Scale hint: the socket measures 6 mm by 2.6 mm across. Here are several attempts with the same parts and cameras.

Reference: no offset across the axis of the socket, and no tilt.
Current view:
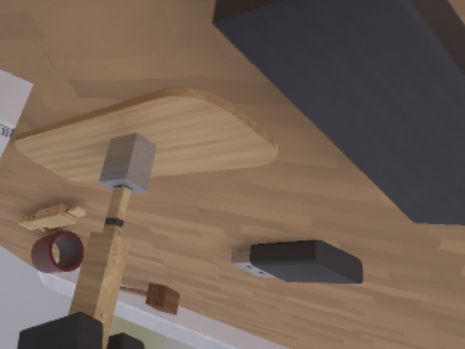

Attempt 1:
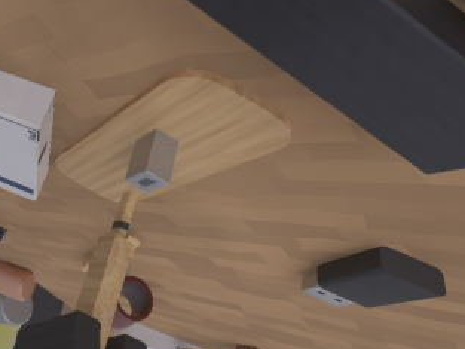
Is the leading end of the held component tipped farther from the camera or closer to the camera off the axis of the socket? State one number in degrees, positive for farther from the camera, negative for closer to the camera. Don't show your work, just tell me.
-3
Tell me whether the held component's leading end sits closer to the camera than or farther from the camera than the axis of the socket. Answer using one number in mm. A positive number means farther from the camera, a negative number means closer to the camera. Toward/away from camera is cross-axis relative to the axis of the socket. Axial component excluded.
-1.7
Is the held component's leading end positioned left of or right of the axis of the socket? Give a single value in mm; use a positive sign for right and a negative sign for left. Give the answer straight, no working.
-3.2

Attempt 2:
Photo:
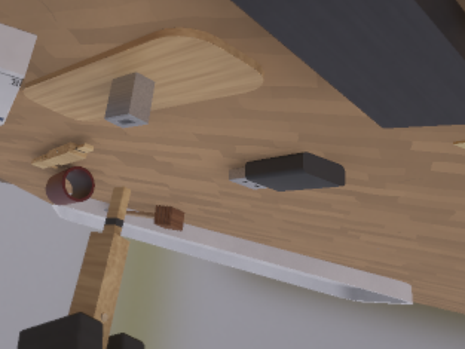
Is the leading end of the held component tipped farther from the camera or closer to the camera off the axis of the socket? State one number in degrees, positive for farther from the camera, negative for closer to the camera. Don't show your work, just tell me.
7
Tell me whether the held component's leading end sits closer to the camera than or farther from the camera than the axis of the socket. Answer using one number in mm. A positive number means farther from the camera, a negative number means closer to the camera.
-3.3
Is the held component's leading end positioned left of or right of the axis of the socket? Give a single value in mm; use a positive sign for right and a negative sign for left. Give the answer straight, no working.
2.1
